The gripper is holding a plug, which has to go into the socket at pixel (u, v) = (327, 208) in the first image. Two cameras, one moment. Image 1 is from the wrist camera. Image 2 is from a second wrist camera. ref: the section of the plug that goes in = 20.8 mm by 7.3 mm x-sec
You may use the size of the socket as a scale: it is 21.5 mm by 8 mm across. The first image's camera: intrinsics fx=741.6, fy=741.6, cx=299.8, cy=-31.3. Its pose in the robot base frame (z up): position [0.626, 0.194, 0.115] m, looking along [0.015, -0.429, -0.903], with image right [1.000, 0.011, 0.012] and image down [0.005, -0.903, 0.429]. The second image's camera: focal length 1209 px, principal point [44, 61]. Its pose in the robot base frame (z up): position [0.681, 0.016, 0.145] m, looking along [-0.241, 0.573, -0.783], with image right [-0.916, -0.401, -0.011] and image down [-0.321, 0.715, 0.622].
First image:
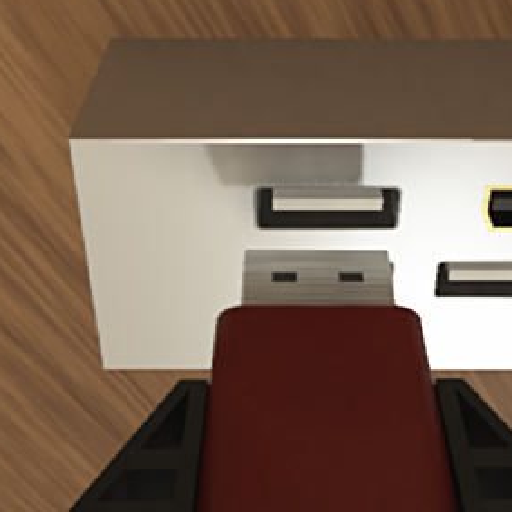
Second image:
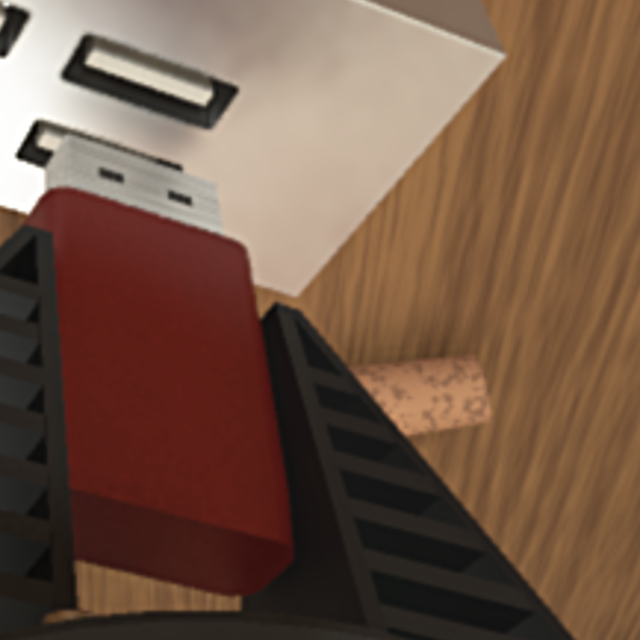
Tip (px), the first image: [316, 266]
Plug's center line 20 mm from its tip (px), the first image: [321, 396]
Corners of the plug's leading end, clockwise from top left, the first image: [244, 248], [388, 248], [385, 284], [245, 284]
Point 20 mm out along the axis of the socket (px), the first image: [334, 322]
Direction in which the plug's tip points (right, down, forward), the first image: [-0.01, -0.43, 0.90]
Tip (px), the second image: [130, 176]
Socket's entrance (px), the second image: [98, 162]
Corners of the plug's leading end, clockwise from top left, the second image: [66, 131], [218, 182], [190, 219], [42, 171]
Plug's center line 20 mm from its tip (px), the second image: [138, 300]
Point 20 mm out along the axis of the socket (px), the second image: [102, 278]
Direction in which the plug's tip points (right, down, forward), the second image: [0.01, -0.62, 0.78]
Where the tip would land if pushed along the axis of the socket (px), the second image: [128, 141]
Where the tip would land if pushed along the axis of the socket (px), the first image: [314, 233]

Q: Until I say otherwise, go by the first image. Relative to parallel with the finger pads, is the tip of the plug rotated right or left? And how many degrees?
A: 0°

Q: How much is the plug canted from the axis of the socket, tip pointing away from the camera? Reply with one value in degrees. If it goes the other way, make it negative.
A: 0

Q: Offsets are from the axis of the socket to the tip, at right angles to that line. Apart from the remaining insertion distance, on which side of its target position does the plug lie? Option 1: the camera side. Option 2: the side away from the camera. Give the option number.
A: 2

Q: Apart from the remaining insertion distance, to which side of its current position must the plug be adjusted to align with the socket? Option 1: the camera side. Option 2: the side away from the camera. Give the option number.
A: 1

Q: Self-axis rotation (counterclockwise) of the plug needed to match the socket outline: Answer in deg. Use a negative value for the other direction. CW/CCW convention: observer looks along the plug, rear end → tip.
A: 0
